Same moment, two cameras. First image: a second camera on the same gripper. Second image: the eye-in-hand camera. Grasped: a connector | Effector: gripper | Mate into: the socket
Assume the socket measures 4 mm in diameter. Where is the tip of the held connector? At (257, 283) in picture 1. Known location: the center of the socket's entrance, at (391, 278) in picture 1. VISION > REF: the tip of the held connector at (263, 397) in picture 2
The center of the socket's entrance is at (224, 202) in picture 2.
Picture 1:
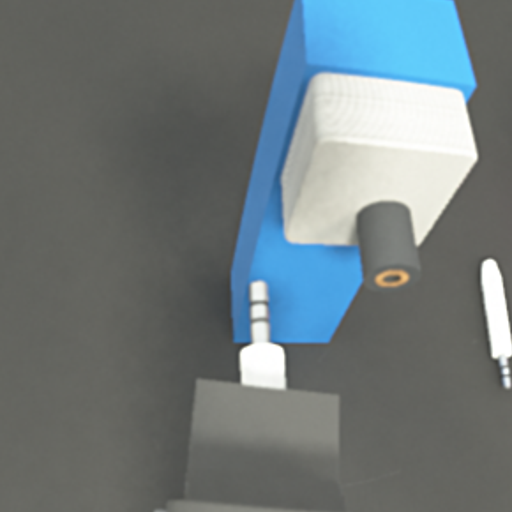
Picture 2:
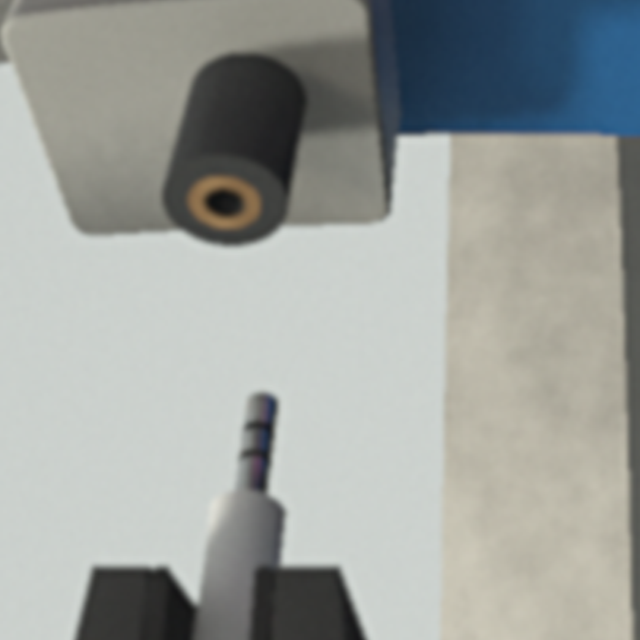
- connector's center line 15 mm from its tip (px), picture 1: (261, 358)
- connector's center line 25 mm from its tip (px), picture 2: (237, 608)
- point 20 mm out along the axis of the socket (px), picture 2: (189, 377)
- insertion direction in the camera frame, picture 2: [0.00, -0.88, 0.48]
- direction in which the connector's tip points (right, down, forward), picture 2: [0.00, -0.88, 0.48]
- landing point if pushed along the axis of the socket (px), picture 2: (266, 382)
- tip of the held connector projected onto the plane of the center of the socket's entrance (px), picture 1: (257, 273)
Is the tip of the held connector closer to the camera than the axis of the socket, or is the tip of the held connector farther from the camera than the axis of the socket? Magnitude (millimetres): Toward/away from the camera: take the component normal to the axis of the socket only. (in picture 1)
closer, 7 mm
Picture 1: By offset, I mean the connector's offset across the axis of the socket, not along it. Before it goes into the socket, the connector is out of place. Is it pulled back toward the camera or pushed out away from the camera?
Pulled back
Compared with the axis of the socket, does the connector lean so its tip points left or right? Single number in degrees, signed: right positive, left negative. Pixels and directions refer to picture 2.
0
